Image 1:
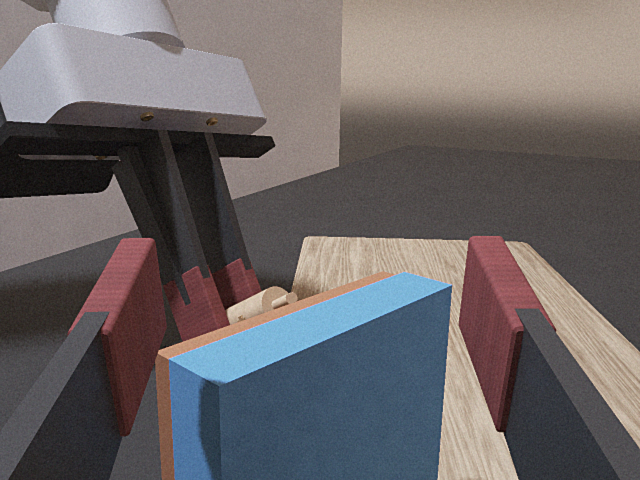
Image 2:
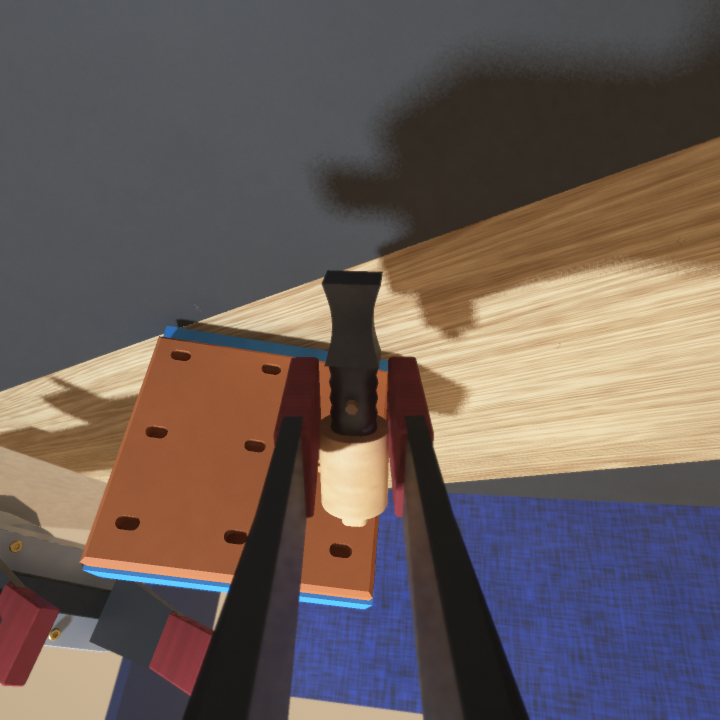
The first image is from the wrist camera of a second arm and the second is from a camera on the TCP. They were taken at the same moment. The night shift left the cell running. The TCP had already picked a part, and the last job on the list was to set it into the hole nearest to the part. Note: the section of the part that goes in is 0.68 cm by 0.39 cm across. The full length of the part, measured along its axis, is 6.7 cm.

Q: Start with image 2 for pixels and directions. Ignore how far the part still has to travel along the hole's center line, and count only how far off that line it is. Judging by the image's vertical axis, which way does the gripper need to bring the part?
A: Down
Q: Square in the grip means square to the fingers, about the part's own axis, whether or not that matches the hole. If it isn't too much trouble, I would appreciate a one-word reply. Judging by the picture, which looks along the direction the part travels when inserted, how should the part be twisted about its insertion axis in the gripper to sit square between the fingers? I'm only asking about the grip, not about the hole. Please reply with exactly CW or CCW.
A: CCW
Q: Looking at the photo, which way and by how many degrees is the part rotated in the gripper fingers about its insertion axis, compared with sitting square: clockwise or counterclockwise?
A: clockwise, 6°
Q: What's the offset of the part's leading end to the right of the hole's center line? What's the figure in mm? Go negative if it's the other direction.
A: 1
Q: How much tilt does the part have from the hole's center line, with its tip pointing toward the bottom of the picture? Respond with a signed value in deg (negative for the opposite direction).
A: 33
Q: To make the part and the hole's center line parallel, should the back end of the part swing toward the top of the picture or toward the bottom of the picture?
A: down
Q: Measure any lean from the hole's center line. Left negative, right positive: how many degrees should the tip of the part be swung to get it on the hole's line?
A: -6°
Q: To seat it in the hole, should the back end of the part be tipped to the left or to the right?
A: right
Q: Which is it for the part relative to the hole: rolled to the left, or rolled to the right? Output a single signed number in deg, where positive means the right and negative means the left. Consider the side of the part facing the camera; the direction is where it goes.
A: -1
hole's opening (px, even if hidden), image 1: (356, 313)
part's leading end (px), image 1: (291, 298)
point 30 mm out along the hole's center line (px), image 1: (291, 291)
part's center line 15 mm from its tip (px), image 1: (263, 311)
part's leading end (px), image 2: (354, 521)
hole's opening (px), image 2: (340, 550)
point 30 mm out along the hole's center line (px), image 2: (352, 531)
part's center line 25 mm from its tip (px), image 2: (354, 445)
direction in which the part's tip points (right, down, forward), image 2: [0.00, 0.89, 0.46]
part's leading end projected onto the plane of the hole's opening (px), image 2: (342, 541)
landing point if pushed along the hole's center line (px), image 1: (356, 321)
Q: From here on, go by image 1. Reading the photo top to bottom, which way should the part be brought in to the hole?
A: Toward the top
